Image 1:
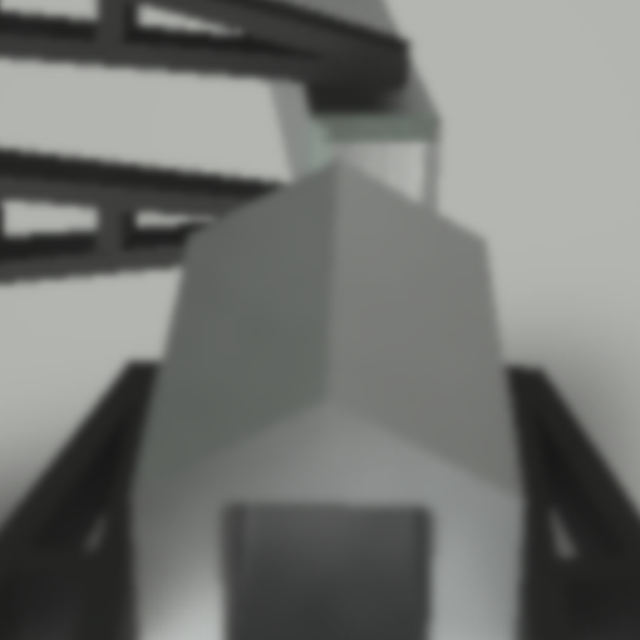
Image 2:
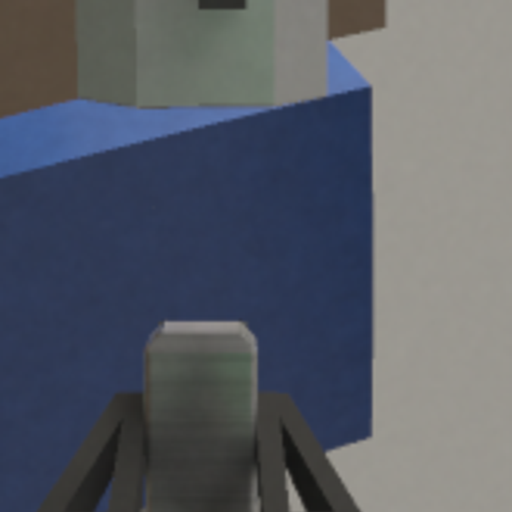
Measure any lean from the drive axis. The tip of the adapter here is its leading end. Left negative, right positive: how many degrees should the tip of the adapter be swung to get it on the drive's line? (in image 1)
-7°

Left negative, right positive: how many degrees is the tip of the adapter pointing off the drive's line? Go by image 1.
7°

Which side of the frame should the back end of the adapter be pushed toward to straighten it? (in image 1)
Right

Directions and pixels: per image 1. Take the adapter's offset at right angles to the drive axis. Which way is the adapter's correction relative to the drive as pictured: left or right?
Right

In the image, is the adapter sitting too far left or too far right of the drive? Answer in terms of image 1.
Left

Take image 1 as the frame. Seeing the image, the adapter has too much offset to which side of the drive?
The left

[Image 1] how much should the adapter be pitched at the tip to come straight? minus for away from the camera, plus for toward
+3°

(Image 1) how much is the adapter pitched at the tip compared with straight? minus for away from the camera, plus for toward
-3°

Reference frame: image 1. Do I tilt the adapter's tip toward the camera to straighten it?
Yes.

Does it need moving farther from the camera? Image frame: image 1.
Yes.

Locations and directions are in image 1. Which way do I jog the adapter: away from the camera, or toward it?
away

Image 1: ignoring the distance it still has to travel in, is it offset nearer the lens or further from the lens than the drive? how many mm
nearer the lens, 1.8 mm

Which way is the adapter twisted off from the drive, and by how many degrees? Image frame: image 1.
Counterclockwise, 2°

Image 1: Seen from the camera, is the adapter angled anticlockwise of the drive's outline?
Yes

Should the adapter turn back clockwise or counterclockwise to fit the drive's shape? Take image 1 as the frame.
clockwise
